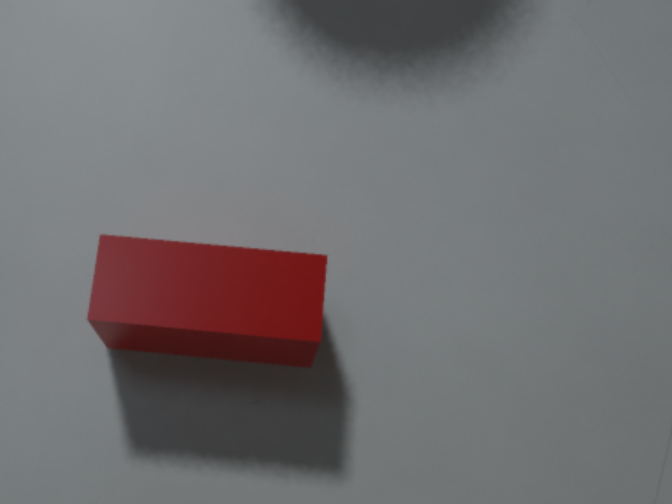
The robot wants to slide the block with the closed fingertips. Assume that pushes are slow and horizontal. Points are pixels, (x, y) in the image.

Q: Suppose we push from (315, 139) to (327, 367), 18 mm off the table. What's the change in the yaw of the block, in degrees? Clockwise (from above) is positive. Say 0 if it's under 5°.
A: 45
